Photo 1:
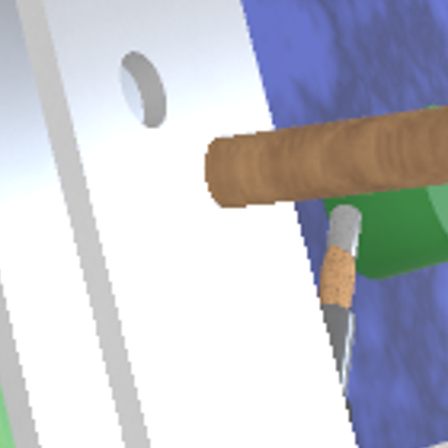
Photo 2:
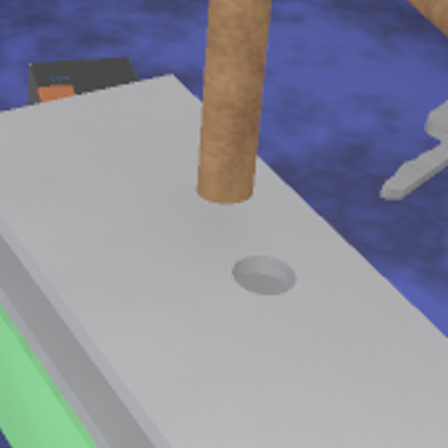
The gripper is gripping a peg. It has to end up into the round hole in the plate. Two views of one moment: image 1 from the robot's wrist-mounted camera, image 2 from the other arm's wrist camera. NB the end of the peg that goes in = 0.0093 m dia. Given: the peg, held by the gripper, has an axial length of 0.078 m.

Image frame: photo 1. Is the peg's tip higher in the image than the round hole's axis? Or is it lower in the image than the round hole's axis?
lower
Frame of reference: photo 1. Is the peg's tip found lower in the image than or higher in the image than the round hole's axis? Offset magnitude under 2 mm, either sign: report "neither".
lower
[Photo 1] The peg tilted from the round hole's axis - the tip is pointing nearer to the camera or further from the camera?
further
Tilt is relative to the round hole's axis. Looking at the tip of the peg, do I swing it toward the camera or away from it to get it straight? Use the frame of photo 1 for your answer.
Toward
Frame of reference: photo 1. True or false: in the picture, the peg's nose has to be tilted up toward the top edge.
False
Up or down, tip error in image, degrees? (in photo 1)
Up 9°
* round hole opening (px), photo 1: (143, 89)
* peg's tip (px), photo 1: (223, 173)
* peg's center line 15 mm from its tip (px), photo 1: (326, 160)
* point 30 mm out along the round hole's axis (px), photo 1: (342, 19)
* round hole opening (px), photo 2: (264, 275)
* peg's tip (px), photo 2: (224, 191)
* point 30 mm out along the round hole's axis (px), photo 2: (298, 116)
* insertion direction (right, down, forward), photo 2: [-0.02, 0.71, 0.70]
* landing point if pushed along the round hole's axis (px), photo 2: (218, 230)
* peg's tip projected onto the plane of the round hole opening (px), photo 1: (171, 189)
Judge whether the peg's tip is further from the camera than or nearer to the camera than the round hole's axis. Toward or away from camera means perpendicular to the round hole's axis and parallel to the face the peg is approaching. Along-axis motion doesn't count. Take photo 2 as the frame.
further
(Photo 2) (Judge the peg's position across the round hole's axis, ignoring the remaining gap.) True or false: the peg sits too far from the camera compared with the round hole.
True
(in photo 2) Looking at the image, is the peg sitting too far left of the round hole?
Yes
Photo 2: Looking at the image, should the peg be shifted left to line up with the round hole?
No
